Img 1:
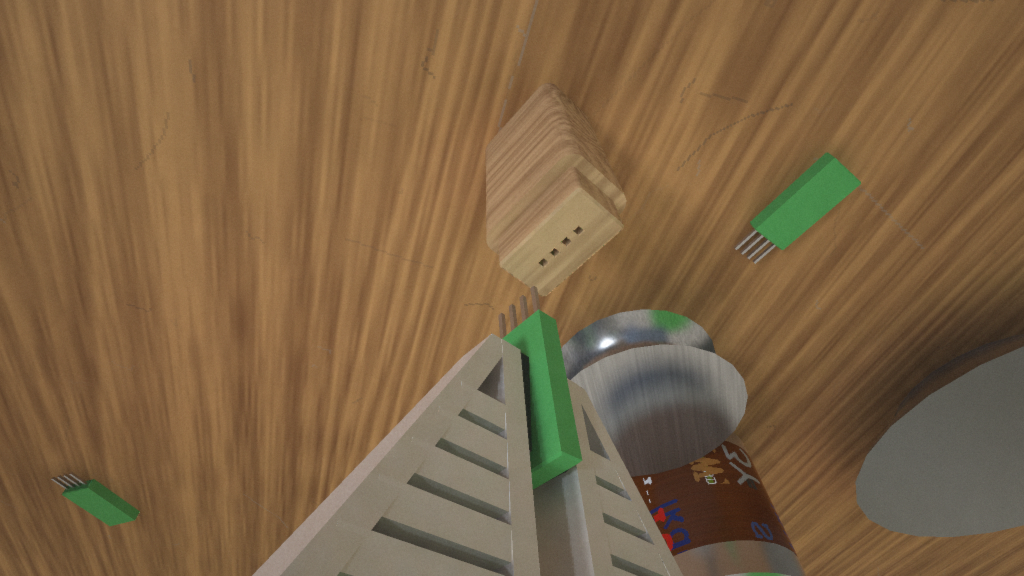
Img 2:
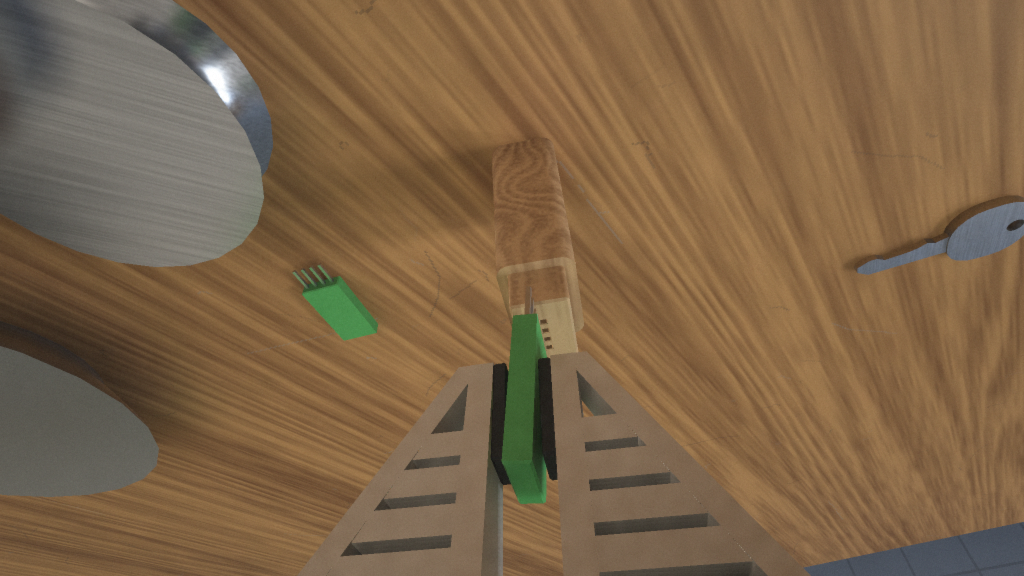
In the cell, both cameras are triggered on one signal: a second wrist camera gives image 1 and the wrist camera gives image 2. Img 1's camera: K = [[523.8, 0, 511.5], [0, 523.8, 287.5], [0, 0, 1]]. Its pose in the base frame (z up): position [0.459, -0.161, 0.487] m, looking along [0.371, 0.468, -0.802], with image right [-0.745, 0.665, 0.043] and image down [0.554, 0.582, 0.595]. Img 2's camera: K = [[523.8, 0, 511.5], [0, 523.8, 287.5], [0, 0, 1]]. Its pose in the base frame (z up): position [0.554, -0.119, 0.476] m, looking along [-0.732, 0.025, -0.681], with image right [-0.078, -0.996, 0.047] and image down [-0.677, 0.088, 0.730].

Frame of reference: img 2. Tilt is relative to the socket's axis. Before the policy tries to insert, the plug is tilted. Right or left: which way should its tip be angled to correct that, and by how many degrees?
Left, 6 degrees
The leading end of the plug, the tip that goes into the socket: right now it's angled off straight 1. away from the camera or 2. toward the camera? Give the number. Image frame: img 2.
1
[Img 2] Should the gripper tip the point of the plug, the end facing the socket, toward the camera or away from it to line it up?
Toward the camera
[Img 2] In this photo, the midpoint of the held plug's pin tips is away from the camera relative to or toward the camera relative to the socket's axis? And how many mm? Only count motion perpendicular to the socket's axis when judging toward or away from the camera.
Toward, 11.0 mm
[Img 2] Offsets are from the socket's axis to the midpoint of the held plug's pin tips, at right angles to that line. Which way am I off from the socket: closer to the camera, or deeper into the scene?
Closer to the camera.
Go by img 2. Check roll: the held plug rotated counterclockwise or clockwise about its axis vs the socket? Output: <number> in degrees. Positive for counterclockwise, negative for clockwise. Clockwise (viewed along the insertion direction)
0
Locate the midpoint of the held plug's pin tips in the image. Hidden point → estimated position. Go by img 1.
(517, 301)
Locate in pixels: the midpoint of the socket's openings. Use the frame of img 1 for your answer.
(560, 247)
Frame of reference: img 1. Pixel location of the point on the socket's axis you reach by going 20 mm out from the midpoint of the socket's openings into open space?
(579, 334)
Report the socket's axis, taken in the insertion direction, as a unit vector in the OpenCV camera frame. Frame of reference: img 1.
[-0.04, -0.60, 0.80]
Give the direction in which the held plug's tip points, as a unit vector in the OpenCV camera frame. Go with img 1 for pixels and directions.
[-0.08, -0.68, 0.73]
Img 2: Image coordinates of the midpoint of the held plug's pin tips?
(532, 304)
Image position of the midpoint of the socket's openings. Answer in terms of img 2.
(546, 335)
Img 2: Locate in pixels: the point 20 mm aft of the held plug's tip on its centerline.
(528, 412)
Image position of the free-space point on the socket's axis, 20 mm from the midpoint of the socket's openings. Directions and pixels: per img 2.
(558, 438)
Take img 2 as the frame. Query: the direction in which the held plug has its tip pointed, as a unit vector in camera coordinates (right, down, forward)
[0.06, -0.70, 0.71]
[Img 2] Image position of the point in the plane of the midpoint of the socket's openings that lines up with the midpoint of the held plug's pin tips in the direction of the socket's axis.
(531, 295)
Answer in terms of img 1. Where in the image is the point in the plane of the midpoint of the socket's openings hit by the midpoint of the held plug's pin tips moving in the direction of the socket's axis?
(516, 294)
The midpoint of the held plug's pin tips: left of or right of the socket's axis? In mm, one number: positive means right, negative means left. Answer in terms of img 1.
-8.0
